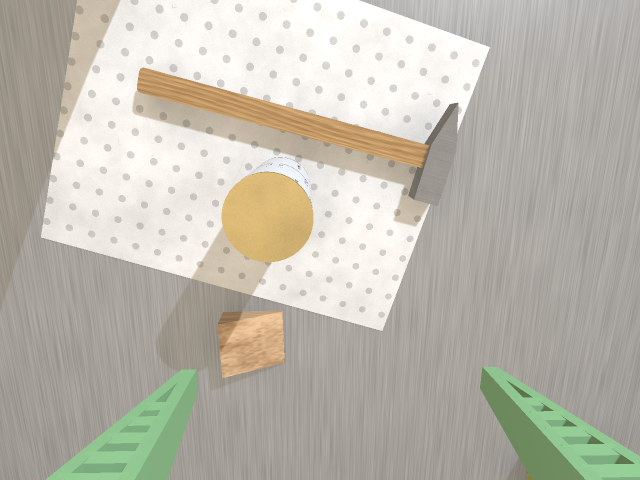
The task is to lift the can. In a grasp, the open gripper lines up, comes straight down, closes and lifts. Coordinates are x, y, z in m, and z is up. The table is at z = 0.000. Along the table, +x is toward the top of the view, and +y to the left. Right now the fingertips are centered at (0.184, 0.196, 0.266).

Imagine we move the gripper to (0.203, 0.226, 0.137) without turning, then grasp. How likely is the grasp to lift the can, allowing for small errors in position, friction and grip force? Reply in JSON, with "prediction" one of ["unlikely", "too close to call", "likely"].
{"prediction": "unlikely"}

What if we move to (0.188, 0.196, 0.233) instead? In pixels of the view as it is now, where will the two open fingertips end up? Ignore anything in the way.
(220, 318) and (445, 317)

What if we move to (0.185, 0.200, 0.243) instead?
(203, 338) and (443, 336)

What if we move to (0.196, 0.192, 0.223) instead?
(235, 286) and (450, 285)

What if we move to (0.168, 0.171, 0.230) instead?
(291, 361) and (504, 359)

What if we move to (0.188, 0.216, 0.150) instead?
(212, 252) and (362, 252)

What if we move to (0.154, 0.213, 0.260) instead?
(154, 455) and (412, 451)

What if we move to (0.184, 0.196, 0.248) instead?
(211, 348) and (459, 347)
